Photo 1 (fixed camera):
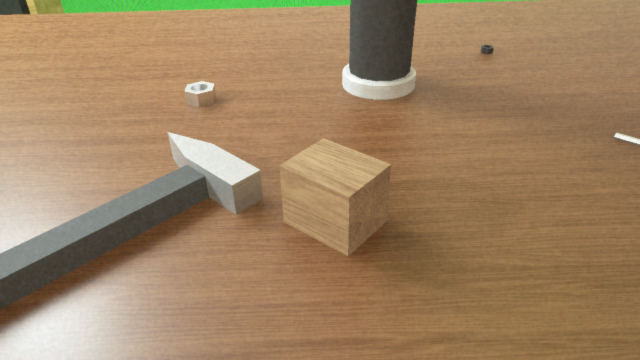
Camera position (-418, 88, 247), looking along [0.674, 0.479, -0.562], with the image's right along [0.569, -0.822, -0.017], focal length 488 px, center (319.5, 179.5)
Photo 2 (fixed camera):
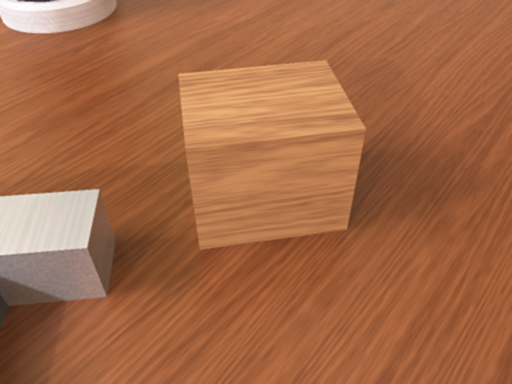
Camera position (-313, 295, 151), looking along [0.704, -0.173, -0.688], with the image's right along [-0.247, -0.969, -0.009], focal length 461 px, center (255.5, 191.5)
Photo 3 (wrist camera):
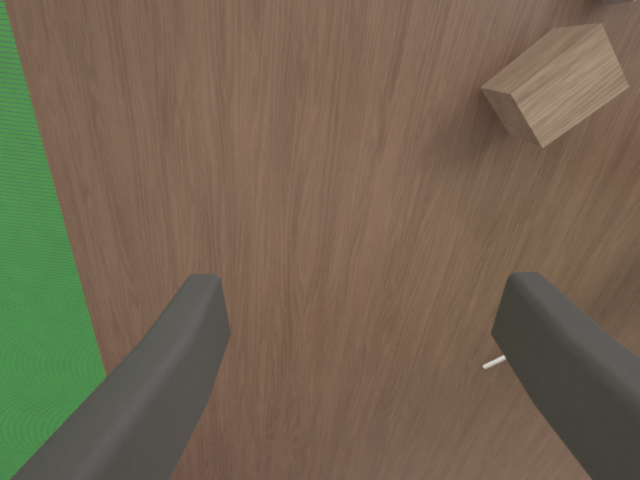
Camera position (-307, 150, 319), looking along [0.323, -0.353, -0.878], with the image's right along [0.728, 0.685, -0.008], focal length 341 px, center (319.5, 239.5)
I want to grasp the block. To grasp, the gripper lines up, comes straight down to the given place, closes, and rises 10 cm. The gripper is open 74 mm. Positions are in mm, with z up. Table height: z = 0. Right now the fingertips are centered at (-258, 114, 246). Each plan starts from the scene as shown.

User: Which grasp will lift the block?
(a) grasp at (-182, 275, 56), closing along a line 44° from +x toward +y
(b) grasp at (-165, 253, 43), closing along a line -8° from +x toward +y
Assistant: (b)
